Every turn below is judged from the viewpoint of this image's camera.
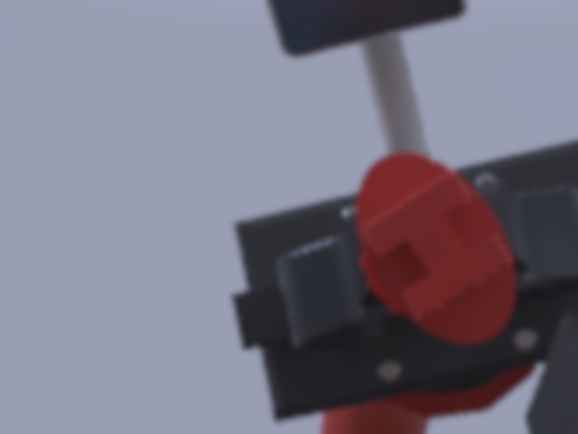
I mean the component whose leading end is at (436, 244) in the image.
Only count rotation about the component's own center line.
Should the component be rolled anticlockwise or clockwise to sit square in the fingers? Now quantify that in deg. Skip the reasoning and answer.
clockwise, 20 degrees
